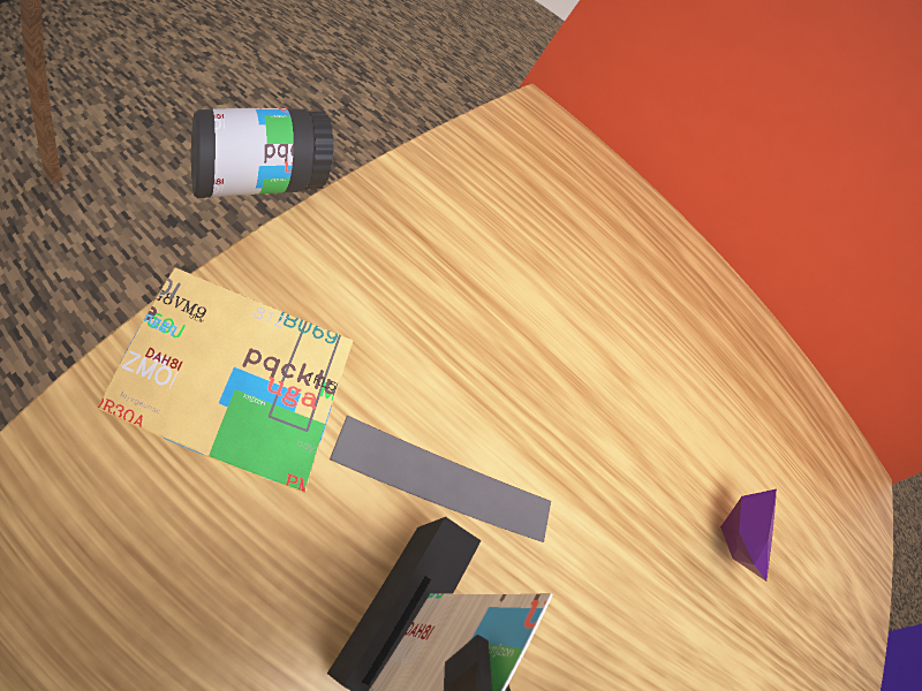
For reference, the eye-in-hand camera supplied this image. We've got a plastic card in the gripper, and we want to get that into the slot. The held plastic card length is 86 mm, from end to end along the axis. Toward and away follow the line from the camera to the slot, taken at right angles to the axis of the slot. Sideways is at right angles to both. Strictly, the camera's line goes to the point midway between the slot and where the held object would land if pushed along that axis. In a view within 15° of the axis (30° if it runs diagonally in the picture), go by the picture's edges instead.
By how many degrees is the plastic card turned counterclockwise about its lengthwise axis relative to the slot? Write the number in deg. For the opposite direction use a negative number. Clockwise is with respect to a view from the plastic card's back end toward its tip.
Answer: -2

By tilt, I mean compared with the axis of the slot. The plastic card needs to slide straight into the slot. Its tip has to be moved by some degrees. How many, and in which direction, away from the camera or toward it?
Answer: 2 degrees, away from the camera.

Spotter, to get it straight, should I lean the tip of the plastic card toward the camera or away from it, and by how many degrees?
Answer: Away from the camera, 2°

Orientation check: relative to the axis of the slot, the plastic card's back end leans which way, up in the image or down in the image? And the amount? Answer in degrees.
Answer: down, 1°

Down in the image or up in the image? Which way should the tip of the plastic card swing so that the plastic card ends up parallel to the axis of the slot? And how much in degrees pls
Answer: down, 1°
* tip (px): (399, 644)
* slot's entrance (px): (397, 630)
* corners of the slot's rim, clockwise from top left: (425, 575), (431, 579), (368, 685), (361, 682)
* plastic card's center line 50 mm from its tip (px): (452, 659)
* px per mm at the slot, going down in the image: 2.2
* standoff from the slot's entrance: 2.9 mm
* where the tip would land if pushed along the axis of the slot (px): (397, 643)
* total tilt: 3°
